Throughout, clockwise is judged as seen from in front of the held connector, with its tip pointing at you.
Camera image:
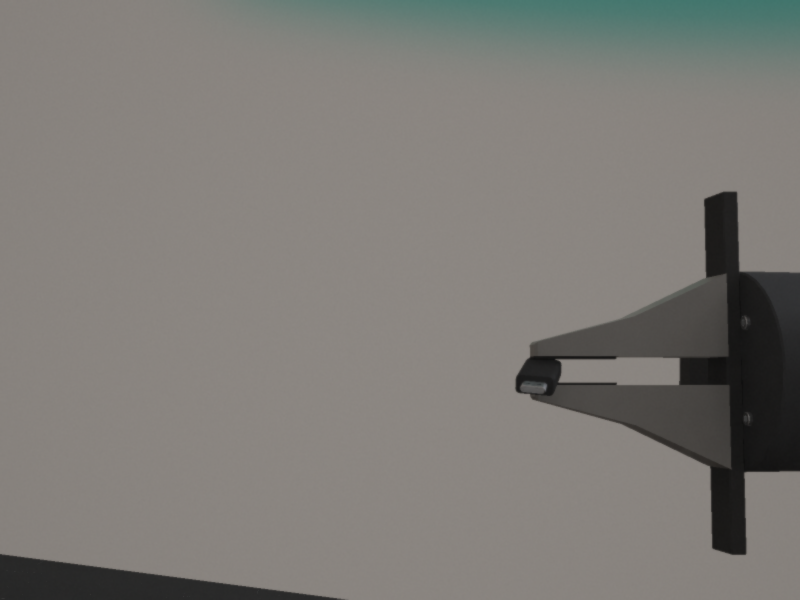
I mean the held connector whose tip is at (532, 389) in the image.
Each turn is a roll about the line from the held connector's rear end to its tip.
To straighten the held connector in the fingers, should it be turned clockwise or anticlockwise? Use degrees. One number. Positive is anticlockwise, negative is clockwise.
+5
